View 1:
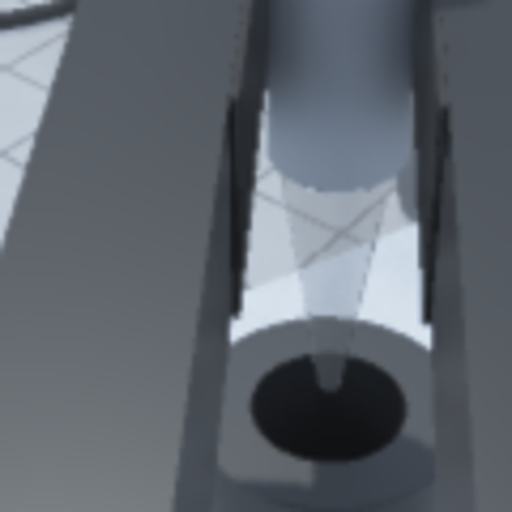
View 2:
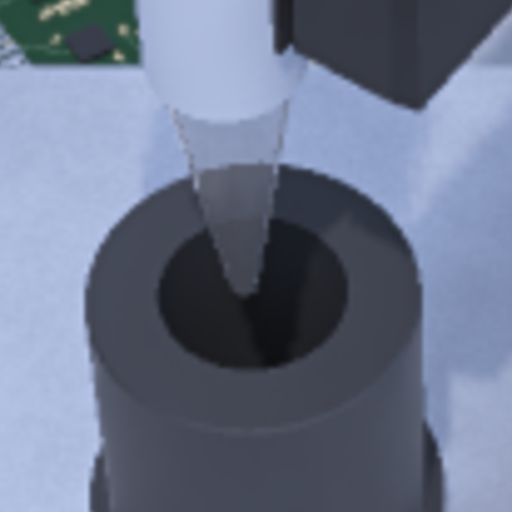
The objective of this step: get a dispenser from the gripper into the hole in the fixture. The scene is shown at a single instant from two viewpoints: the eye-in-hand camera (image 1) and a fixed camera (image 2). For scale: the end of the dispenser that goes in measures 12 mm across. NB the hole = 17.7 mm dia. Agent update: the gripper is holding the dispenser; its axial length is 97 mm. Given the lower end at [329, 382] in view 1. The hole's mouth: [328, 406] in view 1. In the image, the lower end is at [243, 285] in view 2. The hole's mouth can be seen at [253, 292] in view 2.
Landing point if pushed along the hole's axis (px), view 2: [245, 301]
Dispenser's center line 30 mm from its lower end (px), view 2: [227, 75]
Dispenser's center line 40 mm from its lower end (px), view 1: [339, 84]
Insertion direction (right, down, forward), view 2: [0.00, 0.64, 0.77]
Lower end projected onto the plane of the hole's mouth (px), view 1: [328, 398]
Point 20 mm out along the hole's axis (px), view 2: [242, 156]

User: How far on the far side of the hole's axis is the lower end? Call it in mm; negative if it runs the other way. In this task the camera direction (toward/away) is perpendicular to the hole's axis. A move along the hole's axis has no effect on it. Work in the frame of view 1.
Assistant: 1
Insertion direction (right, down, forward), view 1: [-0.03, 0.86, 0.50]
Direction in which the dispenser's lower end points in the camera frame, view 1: [-0.03, 0.86, 0.50]
